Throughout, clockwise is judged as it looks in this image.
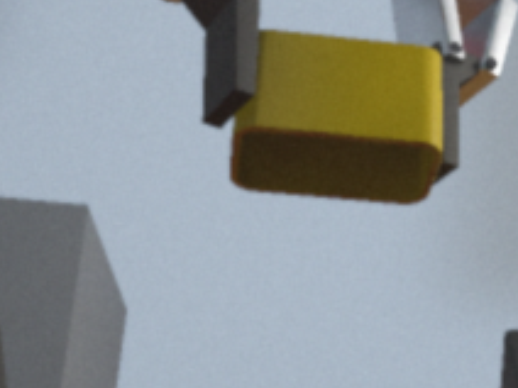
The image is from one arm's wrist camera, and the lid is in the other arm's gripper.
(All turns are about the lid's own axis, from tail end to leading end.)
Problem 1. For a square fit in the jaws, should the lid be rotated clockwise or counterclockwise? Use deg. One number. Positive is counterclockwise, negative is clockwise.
-25

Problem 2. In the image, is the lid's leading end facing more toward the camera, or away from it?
toward
